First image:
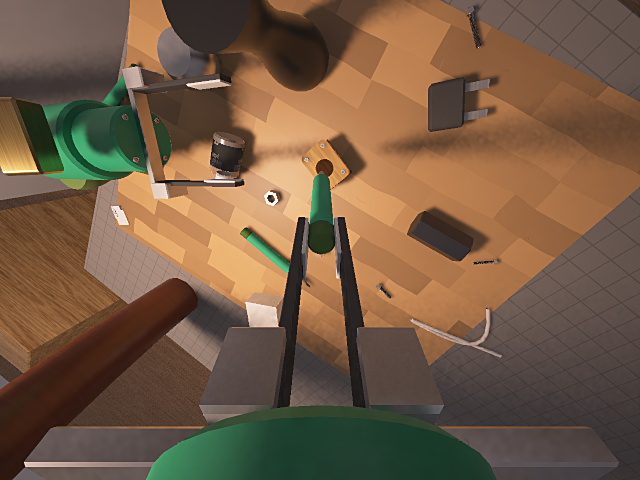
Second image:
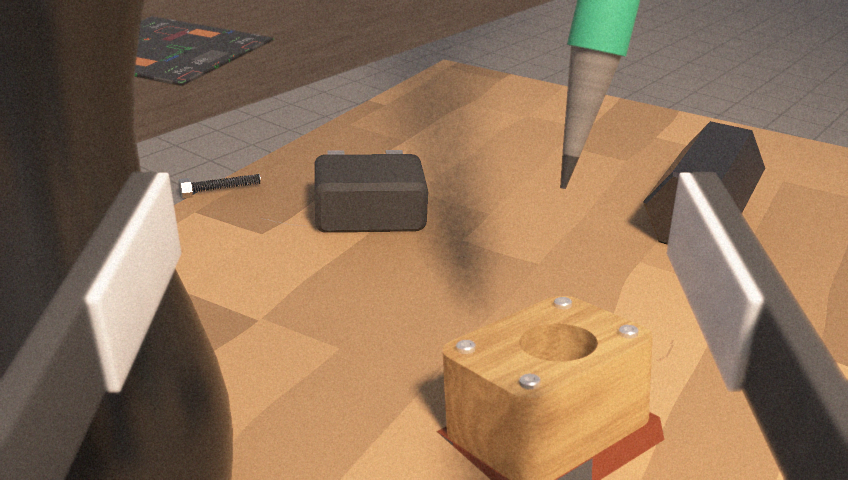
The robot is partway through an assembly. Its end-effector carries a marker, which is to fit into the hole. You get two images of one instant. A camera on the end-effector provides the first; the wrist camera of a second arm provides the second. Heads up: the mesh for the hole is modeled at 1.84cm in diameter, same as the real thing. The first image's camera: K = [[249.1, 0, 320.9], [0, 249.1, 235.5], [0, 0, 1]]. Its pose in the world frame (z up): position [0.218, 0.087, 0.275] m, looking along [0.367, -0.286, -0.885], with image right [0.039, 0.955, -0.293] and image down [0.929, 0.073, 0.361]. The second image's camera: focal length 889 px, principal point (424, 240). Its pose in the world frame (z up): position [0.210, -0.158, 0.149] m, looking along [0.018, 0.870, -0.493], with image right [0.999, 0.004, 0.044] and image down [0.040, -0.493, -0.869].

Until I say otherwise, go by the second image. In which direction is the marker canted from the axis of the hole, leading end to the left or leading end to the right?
Left
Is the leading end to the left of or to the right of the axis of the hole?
Right
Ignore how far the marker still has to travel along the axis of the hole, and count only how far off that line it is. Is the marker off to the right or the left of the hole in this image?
The right
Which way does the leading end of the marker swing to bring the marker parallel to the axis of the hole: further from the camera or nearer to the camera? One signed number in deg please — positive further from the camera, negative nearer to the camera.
12
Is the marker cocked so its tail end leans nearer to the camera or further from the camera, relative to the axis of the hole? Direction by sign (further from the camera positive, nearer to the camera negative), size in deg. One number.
12
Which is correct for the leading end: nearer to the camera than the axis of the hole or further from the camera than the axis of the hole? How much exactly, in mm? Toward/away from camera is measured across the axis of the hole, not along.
Further, 3.4 mm
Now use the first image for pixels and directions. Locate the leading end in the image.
(321, 170)
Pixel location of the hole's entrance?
(324, 168)
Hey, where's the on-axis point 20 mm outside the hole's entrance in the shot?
(321, 168)
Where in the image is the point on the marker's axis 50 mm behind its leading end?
(321, 191)
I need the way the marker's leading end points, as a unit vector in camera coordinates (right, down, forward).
[0.00, -0.51, 0.86]
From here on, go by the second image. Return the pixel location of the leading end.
(562, 188)
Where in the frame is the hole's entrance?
(558, 341)
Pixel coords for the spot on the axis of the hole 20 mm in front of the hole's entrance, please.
(558, 264)
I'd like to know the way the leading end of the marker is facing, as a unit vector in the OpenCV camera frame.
[-0.20, 0.96, 0.22]
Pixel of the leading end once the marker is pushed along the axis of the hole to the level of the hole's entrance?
(562, 335)
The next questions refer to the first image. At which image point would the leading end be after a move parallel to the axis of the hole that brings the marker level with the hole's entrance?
(327, 169)
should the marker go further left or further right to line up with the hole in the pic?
further left
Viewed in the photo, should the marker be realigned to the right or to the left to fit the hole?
Left
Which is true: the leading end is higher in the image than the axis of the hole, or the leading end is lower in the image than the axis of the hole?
Lower
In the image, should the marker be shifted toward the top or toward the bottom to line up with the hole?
Toward the top
